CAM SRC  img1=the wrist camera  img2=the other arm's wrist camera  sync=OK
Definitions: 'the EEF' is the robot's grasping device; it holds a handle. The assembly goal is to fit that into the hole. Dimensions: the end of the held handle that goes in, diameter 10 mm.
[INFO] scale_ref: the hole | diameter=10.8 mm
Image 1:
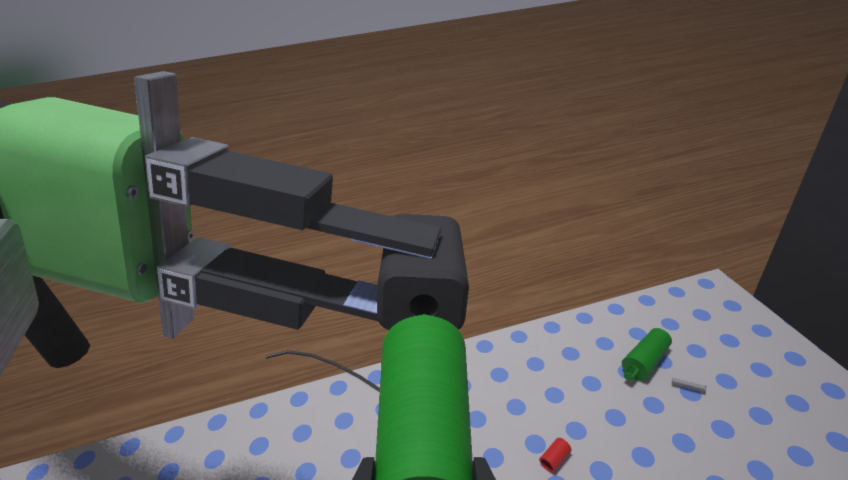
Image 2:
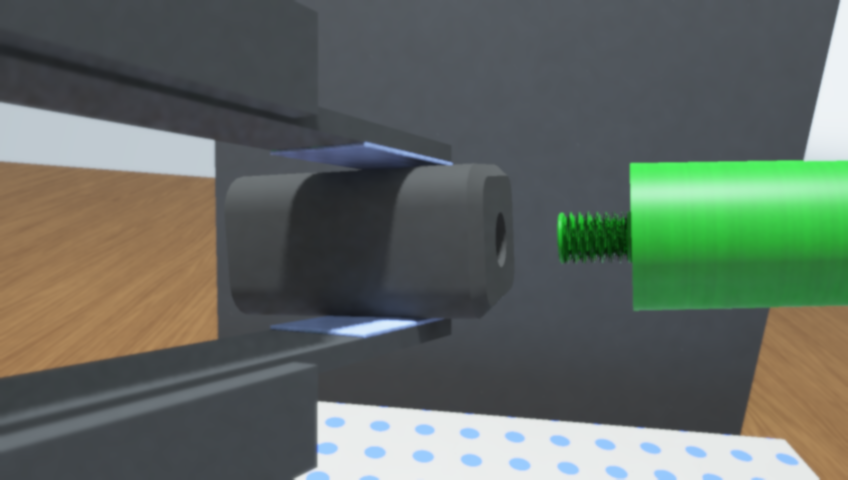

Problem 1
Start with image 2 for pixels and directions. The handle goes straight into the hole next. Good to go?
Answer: Yes. It's lined up and straight, so push it straight in.
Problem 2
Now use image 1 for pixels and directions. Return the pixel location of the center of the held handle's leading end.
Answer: (423, 325)
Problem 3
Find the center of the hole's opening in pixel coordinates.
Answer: (423, 306)
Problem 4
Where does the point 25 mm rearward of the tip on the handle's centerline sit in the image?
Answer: (423, 376)
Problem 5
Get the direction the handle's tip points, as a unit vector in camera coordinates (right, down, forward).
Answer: [0.00, -0.44, 0.90]
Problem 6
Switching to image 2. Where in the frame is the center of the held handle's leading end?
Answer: (560, 238)
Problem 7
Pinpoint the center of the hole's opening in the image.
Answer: (501, 239)
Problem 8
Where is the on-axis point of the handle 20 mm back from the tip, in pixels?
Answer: (672, 236)
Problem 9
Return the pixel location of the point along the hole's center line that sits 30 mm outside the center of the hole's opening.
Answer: (665, 236)
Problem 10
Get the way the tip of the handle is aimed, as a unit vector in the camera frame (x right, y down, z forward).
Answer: [-0.95, 0.02, 0.31]
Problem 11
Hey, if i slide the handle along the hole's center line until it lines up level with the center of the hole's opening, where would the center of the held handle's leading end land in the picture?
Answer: (501, 239)
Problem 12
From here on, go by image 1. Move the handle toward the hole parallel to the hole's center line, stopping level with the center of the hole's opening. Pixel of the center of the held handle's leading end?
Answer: (423, 307)
